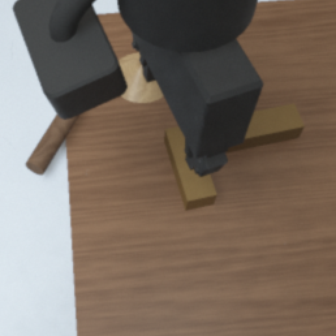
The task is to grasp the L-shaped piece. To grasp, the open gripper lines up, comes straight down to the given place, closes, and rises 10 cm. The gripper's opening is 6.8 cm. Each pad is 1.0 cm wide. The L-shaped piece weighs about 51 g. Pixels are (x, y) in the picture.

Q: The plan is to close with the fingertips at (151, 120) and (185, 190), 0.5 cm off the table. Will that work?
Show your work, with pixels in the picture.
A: Way in: a finger hits the L-shaped piece at (193, 180).
Answer: No.
